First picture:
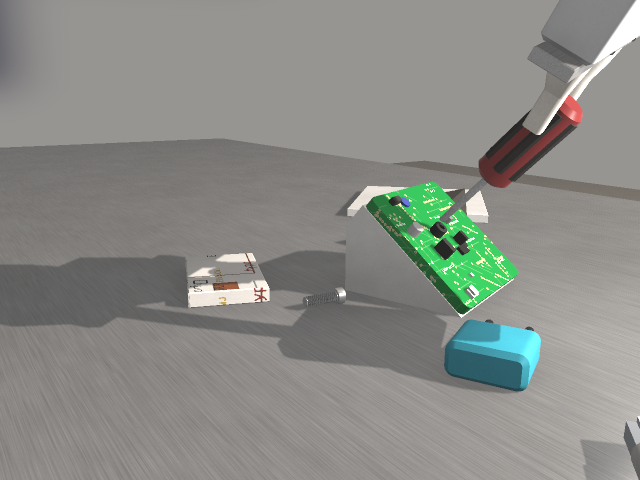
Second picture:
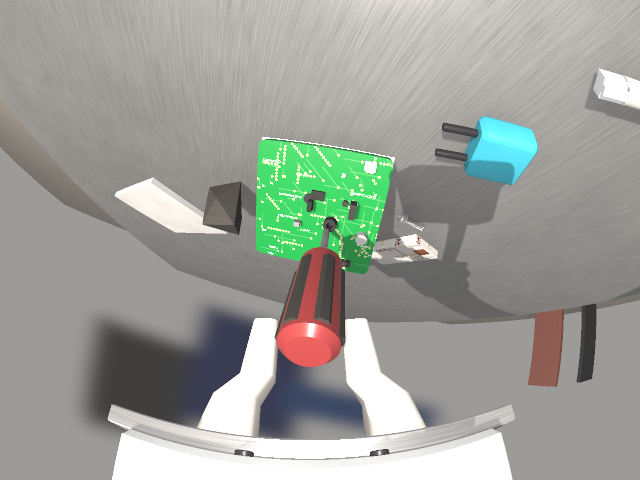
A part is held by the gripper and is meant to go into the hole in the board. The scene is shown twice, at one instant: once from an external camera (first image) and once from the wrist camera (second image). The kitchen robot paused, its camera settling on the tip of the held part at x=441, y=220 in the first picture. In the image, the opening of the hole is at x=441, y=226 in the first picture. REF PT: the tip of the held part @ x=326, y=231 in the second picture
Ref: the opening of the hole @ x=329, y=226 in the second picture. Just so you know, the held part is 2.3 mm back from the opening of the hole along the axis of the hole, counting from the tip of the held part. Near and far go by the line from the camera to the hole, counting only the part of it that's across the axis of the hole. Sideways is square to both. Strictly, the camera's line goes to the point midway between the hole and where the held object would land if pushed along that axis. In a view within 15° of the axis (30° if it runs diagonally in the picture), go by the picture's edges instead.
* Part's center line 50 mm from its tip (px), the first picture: x=501, y=165
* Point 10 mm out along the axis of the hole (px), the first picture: x=452, y=215
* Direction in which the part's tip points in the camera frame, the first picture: [-0.51, 0.56, 0.65]
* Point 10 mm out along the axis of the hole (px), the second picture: x=326, y=233
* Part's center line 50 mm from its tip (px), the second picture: x=319, y=273
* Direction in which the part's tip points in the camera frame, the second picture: [0.08, -0.42, 0.90]
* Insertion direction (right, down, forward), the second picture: [0.18, -0.47, 0.86]
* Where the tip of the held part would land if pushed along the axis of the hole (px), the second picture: x=326, y=229
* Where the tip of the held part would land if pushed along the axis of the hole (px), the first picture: x=439, y=222
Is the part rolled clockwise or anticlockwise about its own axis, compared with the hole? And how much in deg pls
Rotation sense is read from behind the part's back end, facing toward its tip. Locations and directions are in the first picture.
Unclear from this view: probably between 21 degrees clockwise and 15 degrees anticlockwise. A closer look or another angle would help.
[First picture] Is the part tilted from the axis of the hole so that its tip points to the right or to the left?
Left
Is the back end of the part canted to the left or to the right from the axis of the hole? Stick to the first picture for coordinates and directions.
Right
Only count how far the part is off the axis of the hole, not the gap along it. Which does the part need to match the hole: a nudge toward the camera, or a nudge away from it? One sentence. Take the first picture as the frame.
It needs a nudge toward the camera.
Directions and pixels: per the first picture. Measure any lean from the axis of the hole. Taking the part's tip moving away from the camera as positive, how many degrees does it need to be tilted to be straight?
-6°
